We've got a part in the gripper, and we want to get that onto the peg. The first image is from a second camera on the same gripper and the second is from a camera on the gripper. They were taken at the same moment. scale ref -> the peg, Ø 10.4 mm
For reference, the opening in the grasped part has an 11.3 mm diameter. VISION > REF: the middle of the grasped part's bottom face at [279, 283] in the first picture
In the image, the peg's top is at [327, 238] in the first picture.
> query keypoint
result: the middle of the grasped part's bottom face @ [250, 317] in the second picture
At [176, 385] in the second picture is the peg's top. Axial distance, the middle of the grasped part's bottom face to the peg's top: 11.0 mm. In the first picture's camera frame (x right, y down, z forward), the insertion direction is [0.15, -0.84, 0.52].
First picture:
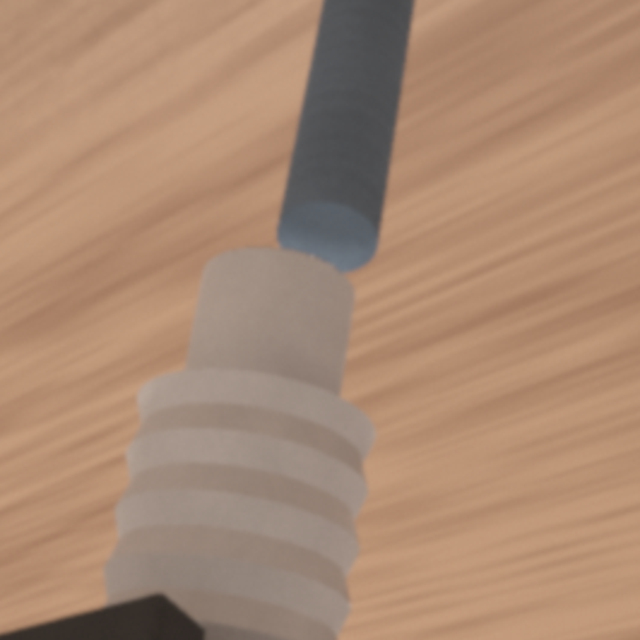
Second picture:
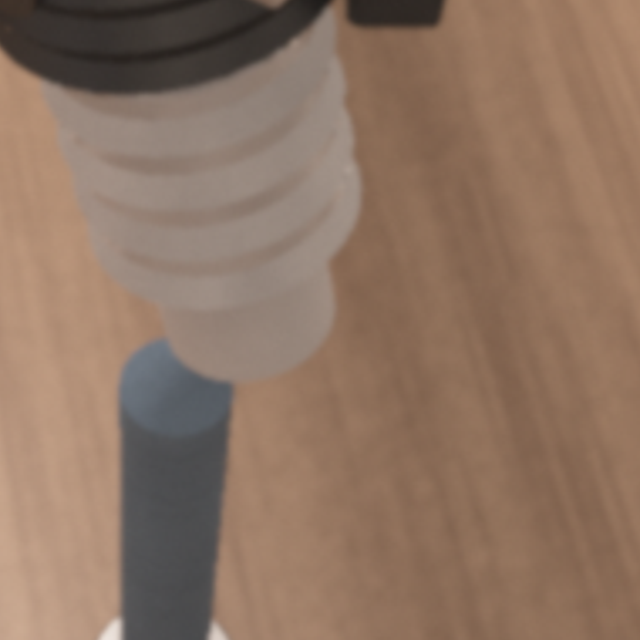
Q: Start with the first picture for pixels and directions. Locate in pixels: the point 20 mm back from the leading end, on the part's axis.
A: [245, 481]
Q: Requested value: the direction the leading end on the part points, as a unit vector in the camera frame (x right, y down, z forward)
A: [0.15, -0.94, 0.29]
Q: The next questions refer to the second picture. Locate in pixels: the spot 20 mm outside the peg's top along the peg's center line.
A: [182, 257]
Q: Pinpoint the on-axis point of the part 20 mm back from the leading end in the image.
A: [209, 149]
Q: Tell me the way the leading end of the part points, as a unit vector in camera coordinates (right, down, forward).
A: [0.19, 0.60, 0.78]
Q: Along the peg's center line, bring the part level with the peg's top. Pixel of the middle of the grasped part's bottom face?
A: [243, 384]
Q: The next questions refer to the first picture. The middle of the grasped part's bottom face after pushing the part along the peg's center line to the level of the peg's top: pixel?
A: [295, 199]
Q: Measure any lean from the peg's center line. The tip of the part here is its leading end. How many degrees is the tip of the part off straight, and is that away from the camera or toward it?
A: 14°, toward the camera
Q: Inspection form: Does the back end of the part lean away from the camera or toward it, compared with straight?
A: The back end leans 14° away from the camera.
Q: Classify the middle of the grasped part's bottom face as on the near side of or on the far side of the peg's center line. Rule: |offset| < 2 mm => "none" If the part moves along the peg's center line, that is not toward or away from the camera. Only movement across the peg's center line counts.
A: near side
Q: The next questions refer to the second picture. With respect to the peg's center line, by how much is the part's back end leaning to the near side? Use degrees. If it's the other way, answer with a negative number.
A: -7
